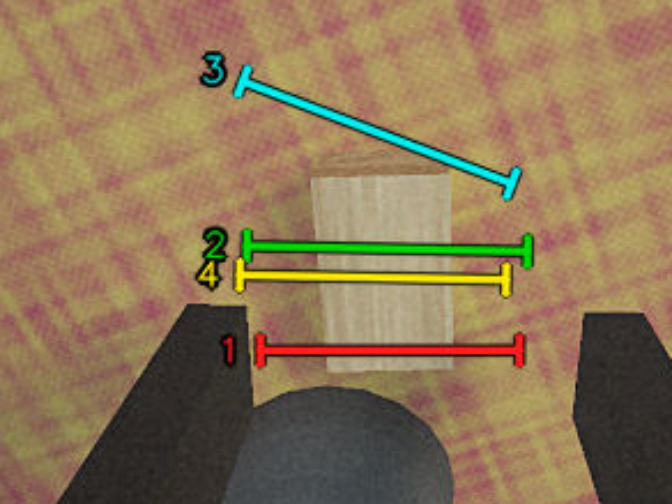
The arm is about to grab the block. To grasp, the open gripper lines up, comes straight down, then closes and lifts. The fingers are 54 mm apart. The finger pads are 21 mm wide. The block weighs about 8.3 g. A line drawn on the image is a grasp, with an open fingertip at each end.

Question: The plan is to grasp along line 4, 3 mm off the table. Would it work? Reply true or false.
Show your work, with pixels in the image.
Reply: Open fingertips: [239, 274] and [506, 279]
Way in: clear.
The fingers overlap it by 11 mm from their tips.
Width at the pads: 24 mm
Once gripped, the pads press on it head-on.
Weight: about 8.3 g
Center of mass: [387, 259], 6 mm horizontally from the middle of where it's gripped
The pads can hold that.
Answer: true
